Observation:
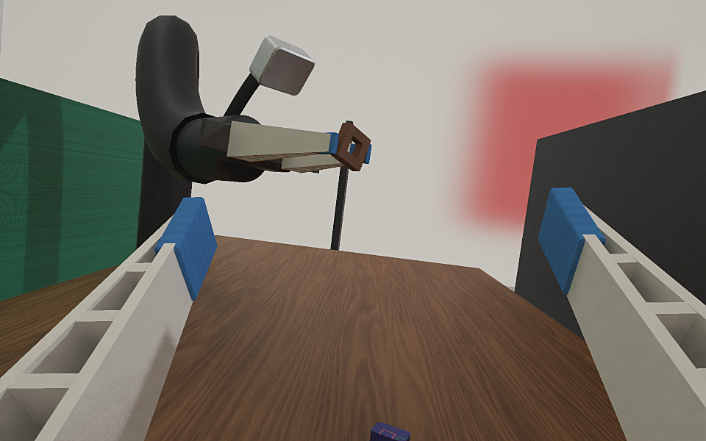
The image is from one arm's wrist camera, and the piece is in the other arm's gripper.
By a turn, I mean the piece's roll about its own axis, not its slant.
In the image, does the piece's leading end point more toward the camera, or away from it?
Toward
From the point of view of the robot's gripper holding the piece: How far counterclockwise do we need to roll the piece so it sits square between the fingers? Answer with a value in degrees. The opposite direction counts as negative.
-17
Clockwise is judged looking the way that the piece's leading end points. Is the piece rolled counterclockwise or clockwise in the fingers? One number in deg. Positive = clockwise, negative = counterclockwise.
-17
